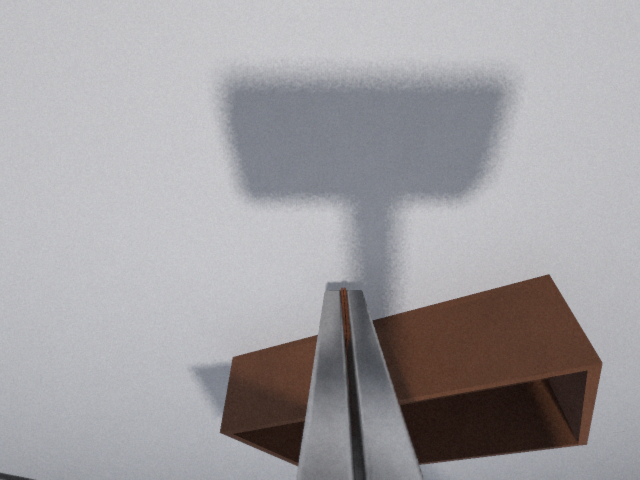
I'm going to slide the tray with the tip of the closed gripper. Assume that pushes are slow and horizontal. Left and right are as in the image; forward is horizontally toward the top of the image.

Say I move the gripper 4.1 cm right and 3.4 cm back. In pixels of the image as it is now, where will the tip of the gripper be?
(431, 342)

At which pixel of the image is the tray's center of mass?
(405, 388)

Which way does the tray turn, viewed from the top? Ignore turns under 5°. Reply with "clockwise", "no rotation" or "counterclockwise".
clockwise

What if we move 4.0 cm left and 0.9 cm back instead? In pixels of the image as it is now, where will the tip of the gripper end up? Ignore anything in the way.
(240, 313)

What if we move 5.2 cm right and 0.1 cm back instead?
(479, 299)

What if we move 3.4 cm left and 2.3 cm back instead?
(258, 331)

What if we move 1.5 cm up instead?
(344, 335)
